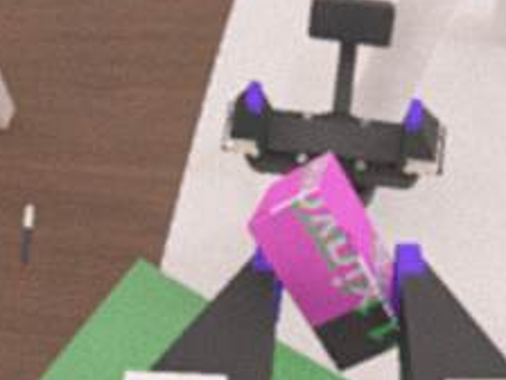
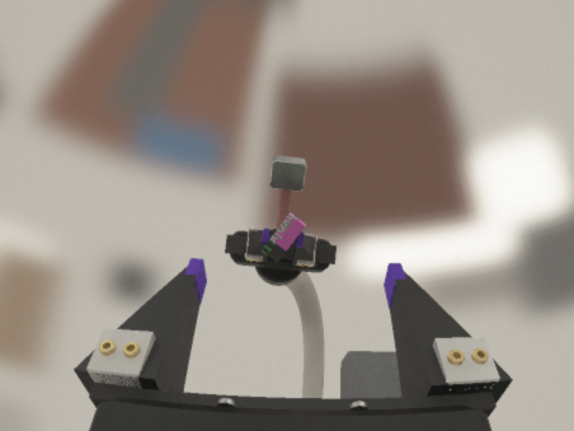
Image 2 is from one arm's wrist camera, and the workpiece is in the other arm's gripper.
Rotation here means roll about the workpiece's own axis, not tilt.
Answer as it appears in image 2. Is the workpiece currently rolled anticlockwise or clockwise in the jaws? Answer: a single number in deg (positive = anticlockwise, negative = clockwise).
-30.4
